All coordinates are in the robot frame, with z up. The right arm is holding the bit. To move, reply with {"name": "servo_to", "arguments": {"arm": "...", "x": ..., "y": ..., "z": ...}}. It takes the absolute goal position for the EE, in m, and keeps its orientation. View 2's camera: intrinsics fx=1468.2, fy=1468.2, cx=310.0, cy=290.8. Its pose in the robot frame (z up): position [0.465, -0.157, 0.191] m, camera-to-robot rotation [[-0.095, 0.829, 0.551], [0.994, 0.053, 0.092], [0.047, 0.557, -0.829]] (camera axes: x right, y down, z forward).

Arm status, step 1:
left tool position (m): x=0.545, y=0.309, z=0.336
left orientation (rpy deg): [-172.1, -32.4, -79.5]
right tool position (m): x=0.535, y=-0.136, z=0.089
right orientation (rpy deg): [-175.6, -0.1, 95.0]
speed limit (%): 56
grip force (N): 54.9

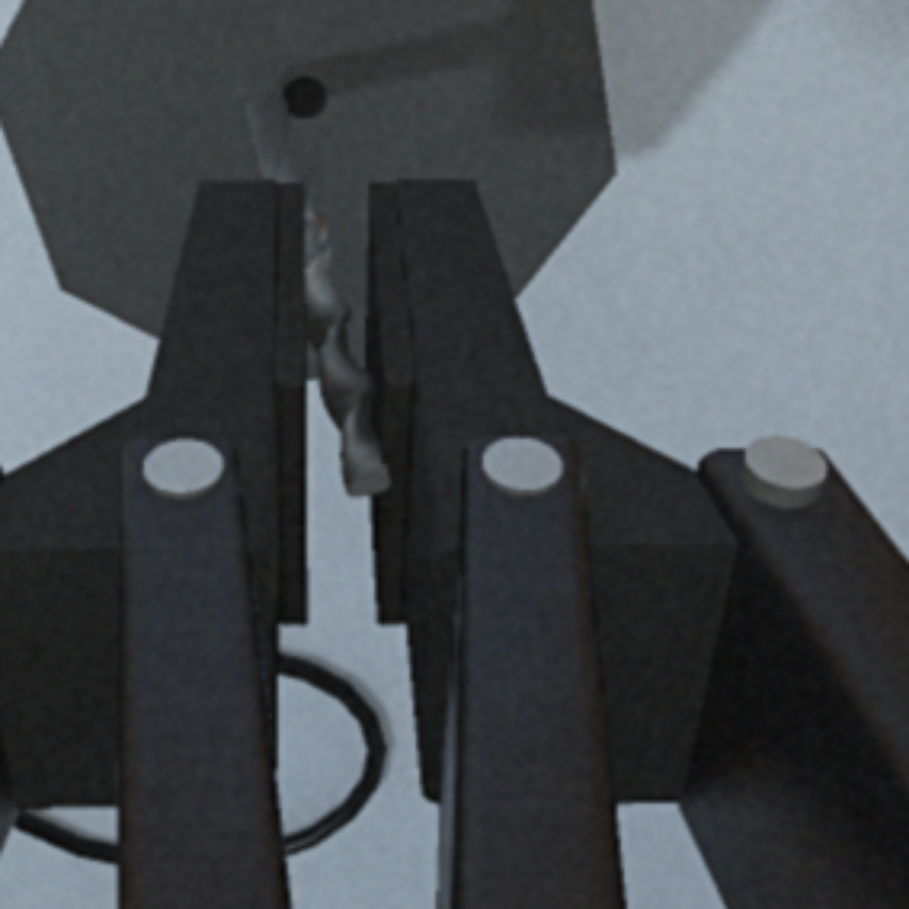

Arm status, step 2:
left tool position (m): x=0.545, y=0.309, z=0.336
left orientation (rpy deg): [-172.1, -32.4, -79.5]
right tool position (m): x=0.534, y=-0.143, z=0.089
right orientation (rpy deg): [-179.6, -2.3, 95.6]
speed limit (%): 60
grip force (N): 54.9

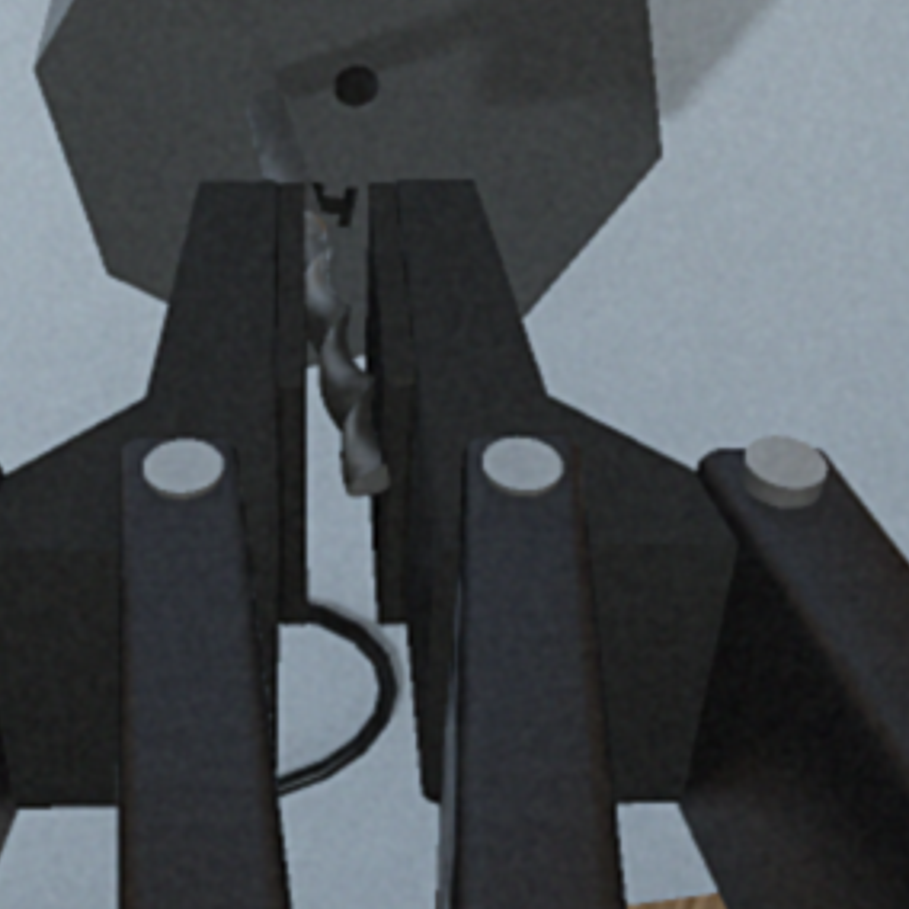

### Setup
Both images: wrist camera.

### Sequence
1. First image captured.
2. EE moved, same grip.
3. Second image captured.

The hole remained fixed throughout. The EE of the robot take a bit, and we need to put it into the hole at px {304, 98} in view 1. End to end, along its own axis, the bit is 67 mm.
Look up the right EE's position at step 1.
x=0.535, y=-0.136, z=0.089
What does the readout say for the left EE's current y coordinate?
0.309 m
